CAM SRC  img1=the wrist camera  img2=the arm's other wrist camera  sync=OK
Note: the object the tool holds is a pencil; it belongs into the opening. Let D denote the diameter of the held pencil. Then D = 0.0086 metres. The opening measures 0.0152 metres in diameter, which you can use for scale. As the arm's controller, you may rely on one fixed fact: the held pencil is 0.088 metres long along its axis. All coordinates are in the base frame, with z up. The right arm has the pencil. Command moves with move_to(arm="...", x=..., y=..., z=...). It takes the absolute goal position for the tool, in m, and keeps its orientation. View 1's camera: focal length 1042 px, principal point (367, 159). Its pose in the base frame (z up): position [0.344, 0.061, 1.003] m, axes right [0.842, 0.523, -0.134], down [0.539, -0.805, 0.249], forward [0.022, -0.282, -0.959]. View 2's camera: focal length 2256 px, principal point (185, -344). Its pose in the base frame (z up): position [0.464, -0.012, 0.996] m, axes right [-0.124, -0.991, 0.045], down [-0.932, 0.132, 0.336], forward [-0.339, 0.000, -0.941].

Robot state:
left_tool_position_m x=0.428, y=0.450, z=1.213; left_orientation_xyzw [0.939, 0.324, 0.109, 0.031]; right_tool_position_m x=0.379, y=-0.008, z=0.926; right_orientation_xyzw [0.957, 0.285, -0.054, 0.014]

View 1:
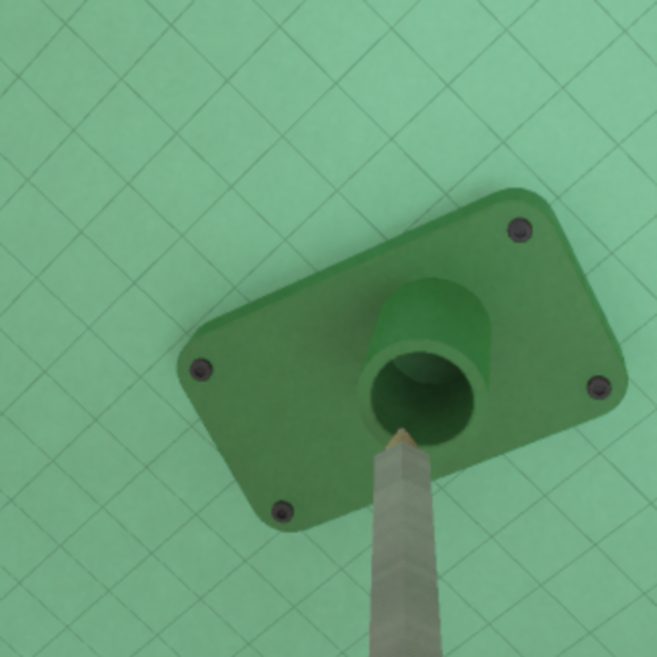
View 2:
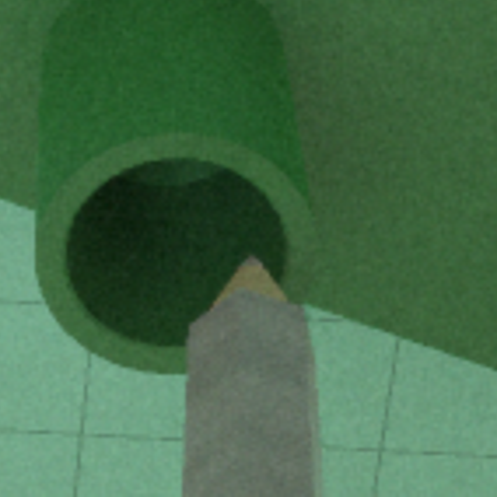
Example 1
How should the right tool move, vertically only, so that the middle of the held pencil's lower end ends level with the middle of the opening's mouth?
move_to(arm="right", x=0.379, y=-0.008, z=0.924)
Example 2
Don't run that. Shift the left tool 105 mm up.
move_to(arm="left", x=0.428, y=0.450, z=1.318)
